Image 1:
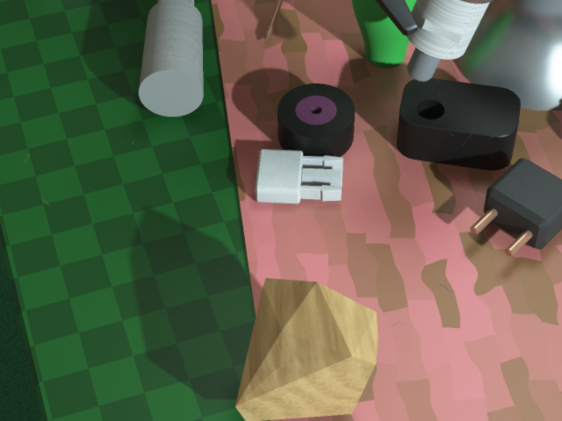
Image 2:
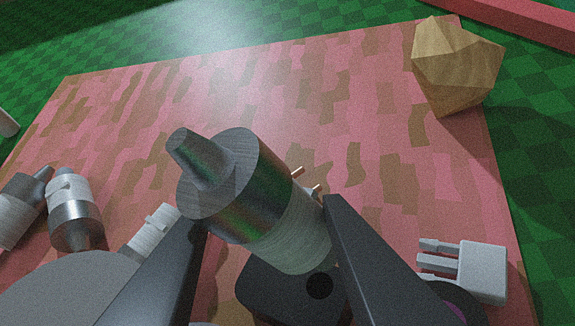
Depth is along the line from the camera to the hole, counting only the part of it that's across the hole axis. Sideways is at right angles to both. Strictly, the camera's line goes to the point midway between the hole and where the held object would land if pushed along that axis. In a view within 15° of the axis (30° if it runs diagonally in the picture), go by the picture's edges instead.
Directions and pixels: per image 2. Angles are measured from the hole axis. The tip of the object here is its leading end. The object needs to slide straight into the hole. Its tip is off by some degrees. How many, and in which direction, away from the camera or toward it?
7 degrees, toward the camera.
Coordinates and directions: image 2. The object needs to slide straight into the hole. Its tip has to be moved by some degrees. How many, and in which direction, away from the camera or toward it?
7 degrees, away from the camera.
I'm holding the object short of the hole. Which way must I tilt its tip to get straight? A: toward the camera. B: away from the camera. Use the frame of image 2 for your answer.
B
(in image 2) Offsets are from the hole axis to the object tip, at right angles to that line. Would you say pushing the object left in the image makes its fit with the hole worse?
No
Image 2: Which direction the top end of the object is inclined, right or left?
It is inclined to the left.
